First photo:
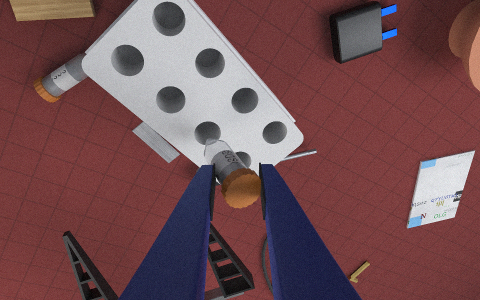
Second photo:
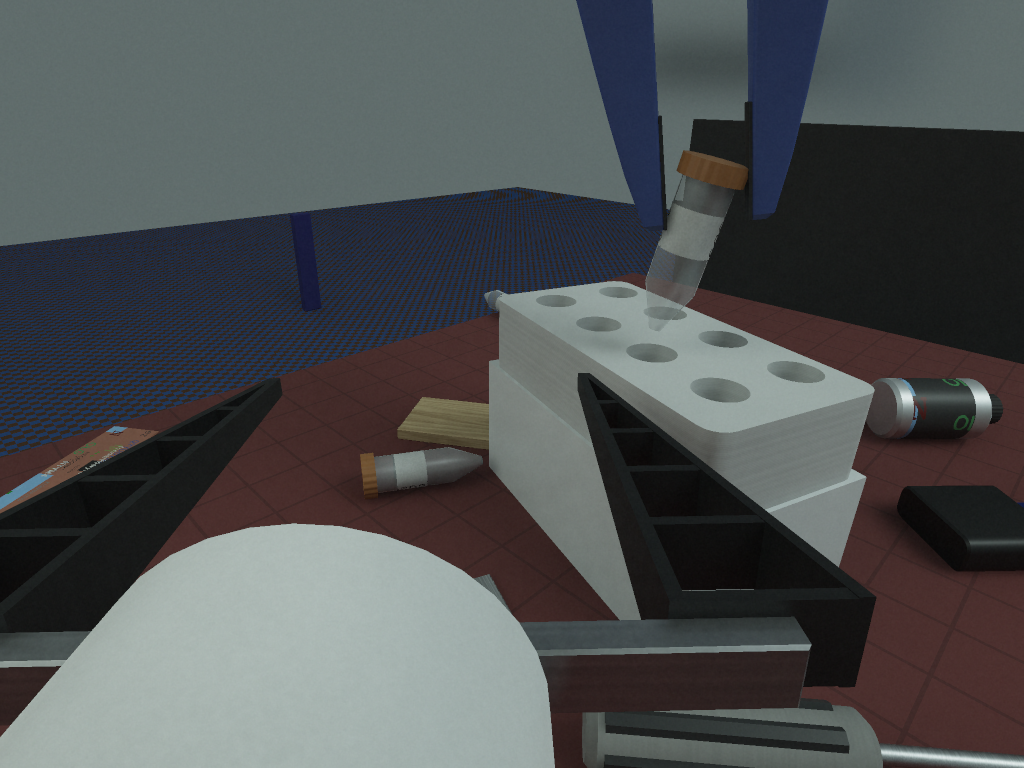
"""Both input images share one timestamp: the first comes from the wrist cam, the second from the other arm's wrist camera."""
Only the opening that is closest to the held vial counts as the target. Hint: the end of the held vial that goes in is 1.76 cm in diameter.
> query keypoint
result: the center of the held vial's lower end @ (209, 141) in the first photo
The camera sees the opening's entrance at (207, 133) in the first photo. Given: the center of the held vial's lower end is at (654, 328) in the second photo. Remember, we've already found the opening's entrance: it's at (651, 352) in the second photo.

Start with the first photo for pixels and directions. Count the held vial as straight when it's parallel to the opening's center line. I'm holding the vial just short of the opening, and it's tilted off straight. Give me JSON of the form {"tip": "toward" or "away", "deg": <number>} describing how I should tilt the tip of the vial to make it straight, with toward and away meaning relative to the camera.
{"tip": "away", "deg": 2}
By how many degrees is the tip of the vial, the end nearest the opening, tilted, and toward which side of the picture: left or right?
12° to the left
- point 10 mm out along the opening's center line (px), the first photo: (209, 140)
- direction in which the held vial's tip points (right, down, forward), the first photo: [-0.40, -0.46, 0.80]
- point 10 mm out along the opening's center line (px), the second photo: (654, 327)
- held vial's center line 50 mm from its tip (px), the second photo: (705, 189)
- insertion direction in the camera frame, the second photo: [-0.02, 0.91, 0.42]
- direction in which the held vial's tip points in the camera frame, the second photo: [-0.22, 0.86, 0.46]
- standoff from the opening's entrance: 9.7 mm
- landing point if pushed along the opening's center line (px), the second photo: (651, 353)
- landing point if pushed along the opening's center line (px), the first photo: (207, 134)
